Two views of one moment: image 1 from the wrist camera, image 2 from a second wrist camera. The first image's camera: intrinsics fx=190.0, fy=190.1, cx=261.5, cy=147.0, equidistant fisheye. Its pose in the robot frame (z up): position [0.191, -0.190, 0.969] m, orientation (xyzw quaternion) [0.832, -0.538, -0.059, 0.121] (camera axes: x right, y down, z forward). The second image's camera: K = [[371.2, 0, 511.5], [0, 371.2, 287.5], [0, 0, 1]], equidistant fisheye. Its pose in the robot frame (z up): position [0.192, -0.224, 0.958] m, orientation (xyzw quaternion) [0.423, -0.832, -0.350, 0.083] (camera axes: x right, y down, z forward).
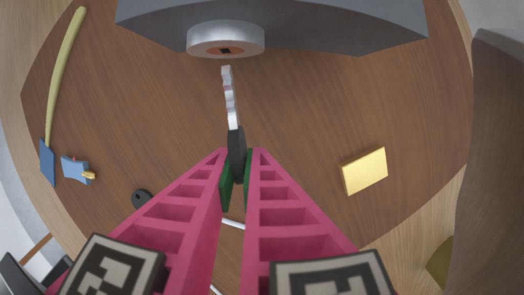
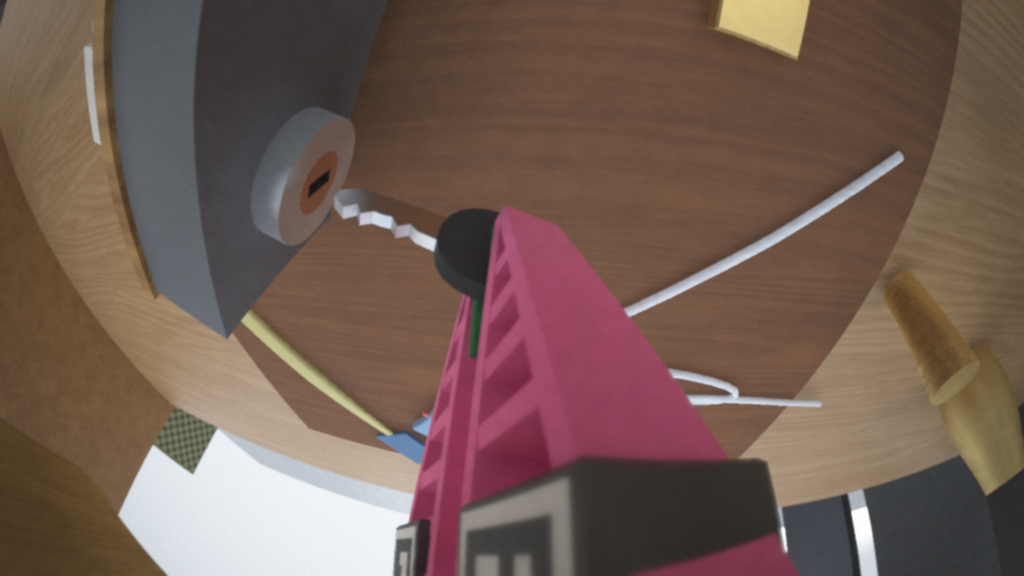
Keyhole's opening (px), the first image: (225, 50)
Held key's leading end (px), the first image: (226, 65)
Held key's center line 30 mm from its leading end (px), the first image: (240, 158)
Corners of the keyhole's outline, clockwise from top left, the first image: (218, 48), (228, 47), (231, 53), (222, 53)
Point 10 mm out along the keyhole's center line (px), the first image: (225, 80)
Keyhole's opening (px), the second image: (319, 182)
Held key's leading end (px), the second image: (337, 198)
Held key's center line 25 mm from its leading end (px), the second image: (471, 245)
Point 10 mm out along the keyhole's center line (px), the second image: (364, 204)
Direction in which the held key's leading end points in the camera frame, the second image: [-0.94, -0.34, -0.10]
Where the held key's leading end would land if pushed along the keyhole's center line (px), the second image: (311, 186)
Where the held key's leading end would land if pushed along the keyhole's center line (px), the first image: (226, 48)
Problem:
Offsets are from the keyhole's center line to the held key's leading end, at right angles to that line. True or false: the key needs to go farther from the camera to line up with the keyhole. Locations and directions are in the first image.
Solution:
True
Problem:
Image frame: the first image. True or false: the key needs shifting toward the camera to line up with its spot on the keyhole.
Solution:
False
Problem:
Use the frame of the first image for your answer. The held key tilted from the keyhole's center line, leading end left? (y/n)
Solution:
Yes
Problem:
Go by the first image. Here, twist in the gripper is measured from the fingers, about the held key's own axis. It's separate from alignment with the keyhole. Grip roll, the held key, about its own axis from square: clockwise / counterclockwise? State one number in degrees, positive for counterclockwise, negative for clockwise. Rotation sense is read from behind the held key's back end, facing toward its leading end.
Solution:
0
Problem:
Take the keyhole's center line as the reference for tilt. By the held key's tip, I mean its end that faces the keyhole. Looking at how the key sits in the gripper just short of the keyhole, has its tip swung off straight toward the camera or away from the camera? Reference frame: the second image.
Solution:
Its tip has swung 5° away from the camera.
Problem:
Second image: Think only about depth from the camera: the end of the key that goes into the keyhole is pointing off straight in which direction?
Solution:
Away from the camera
